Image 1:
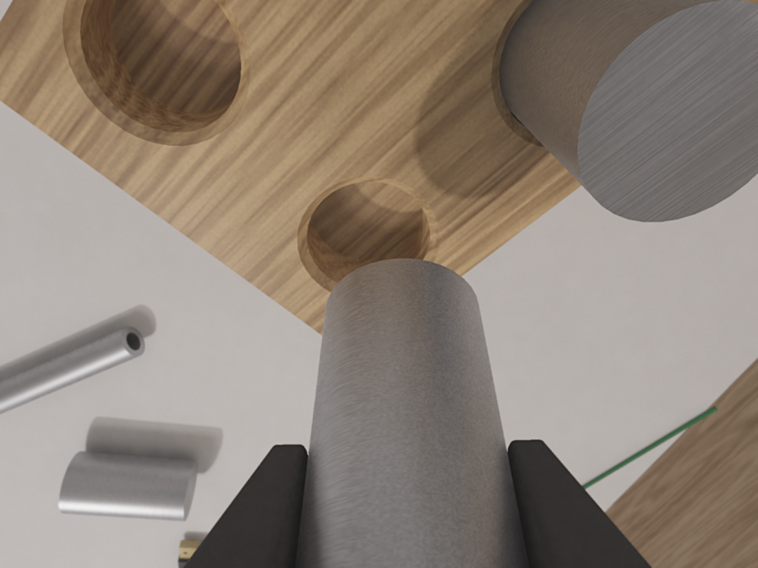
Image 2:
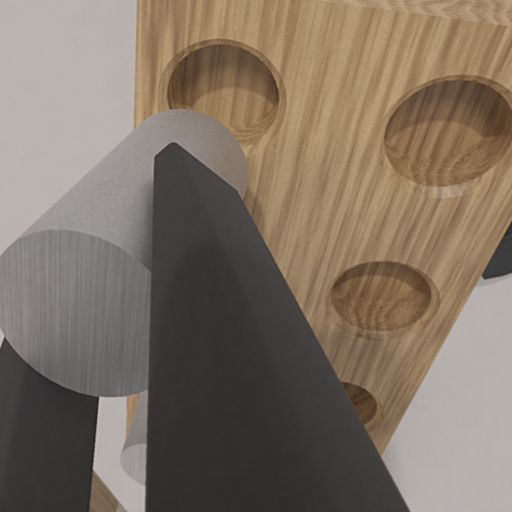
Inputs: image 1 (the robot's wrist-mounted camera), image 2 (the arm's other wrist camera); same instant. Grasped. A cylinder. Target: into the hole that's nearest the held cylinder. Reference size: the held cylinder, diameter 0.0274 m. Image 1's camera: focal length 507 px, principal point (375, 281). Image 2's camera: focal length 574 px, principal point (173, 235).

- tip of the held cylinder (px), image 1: (401, 316)
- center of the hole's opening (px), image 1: (369, 243)
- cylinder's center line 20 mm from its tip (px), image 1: (405, 414)
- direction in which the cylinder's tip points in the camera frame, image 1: [0.01, -0.68, 0.73]
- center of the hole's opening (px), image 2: (220, 104)
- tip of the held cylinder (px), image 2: (184, 172)
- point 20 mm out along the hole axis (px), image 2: (206, 143)
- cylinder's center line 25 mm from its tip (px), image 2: (147, 225)
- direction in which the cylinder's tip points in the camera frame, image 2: [0.28, -0.47, 0.84]
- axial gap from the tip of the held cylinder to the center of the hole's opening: 27.0 mm
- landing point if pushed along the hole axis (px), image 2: (206, 115)
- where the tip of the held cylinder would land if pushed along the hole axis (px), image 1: (391, 242)
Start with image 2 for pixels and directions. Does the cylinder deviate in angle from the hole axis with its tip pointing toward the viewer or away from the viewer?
away
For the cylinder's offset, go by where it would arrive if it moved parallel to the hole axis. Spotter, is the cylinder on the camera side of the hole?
No
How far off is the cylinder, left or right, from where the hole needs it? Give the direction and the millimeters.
2.3 mm left
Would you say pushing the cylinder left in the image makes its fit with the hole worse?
Yes
